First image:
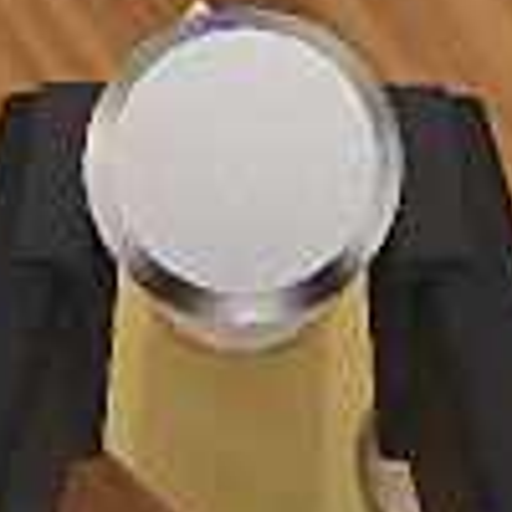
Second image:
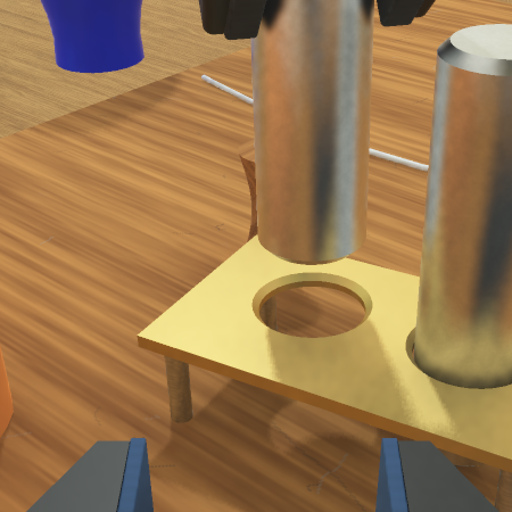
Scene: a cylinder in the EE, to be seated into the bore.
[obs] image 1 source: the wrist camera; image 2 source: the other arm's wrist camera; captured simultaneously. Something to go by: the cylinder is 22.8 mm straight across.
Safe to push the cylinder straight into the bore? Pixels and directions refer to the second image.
Yes. It's lined up and straight, so slide it straight in.
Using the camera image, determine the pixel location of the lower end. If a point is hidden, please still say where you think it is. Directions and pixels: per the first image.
(242, 253)
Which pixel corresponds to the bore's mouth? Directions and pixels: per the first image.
(242, 261)
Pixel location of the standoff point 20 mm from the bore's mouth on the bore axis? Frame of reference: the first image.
(242, 250)
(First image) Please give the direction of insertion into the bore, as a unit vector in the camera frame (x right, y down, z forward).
[-0.02, 0.21, 0.98]
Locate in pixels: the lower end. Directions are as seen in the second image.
(311, 242)
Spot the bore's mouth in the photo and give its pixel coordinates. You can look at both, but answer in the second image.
(312, 303)
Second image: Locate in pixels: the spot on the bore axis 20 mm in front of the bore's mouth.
(312, 222)
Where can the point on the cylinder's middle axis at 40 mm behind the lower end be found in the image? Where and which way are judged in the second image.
(311, 55)
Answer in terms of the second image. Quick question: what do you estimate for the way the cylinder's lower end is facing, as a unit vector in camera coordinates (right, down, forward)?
[0.02, 0.83, 0.55]
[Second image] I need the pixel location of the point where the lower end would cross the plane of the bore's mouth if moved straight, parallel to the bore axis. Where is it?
(311, 303)
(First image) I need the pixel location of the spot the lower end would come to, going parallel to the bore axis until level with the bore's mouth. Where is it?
(242, 261)
